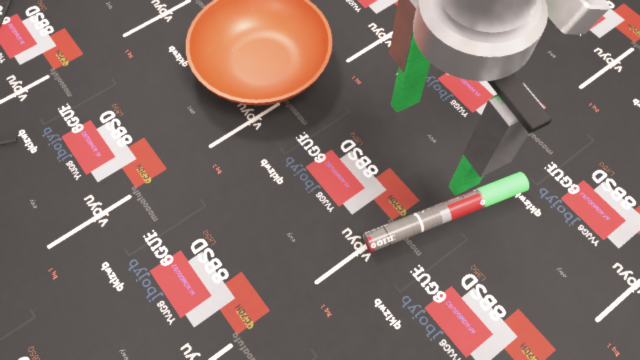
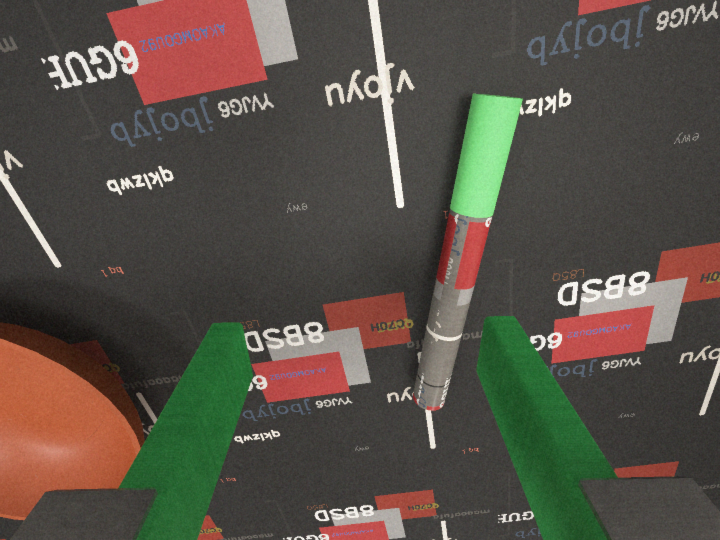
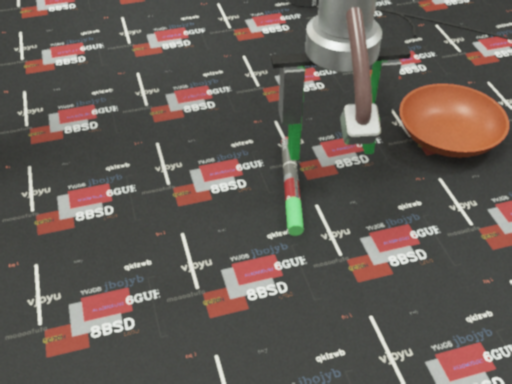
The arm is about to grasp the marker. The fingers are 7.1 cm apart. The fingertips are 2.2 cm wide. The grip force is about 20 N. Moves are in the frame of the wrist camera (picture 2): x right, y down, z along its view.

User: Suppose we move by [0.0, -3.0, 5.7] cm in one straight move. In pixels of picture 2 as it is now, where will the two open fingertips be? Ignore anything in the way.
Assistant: [284, 256] and [438, 253]

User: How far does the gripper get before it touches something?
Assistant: About 3.8 cm
